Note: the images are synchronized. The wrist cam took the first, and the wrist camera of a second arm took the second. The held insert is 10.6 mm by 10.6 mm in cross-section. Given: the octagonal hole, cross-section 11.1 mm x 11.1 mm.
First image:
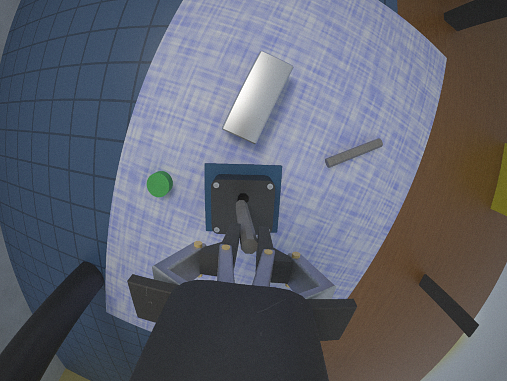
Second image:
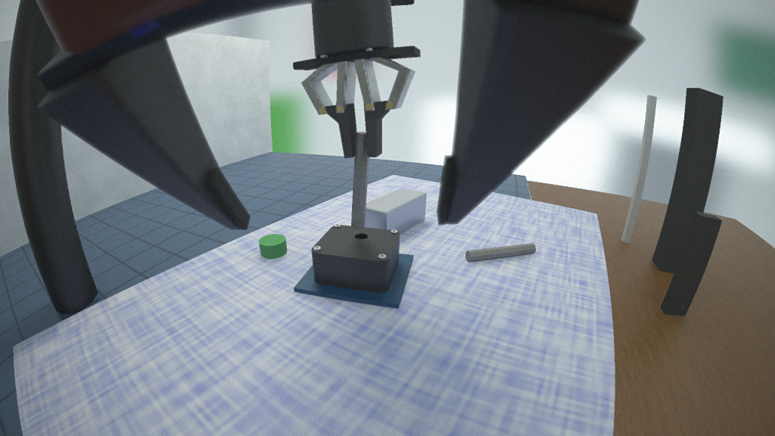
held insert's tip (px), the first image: (241, 205)
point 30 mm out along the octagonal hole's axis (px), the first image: (243, 209)
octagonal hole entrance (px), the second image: (361, 236)
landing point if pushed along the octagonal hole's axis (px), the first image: (241, 202)
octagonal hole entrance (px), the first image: (243, 199)
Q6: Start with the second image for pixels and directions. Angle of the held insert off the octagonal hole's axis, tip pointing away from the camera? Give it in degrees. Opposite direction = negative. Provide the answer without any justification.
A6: 1
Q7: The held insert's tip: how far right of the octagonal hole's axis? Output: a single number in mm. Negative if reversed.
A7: -2.6
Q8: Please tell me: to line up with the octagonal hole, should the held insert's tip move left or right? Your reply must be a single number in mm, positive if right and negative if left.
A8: 2.6
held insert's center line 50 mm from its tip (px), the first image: (245, 227)
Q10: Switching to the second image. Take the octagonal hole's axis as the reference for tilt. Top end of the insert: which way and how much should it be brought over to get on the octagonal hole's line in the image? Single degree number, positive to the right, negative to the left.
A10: -4°
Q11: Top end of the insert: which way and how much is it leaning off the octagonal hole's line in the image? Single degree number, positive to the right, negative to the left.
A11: 4°
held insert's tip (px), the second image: (357, 226)
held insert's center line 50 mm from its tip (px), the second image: (361, 168)
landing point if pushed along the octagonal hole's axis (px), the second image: (358, 237)
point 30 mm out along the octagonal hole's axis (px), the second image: (360, 202)
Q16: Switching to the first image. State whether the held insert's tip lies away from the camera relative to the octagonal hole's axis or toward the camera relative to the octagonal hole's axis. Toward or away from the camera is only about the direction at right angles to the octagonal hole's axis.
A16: away
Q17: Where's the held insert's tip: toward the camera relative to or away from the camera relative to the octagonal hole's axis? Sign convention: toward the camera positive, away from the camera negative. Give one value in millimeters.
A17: -3.2
